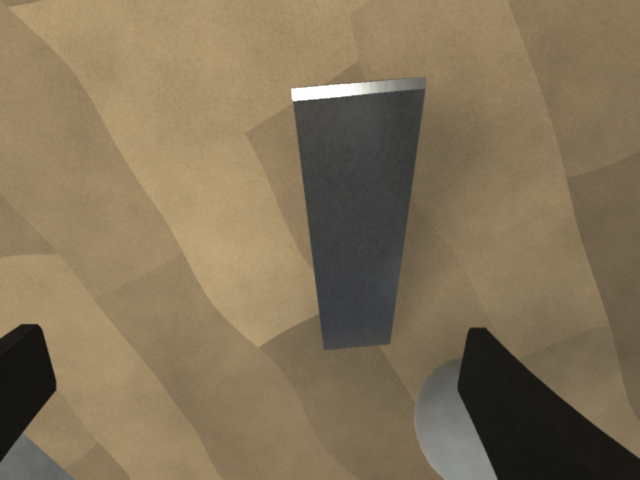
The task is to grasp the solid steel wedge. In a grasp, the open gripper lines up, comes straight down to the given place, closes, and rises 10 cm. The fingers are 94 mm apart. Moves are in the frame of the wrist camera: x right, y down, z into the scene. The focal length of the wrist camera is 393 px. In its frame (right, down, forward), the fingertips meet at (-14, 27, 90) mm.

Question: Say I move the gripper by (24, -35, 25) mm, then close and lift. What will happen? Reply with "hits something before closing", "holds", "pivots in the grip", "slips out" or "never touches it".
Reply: holds

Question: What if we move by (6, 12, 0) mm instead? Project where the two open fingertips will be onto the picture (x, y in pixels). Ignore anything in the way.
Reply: (75, 411) and (487, 411)
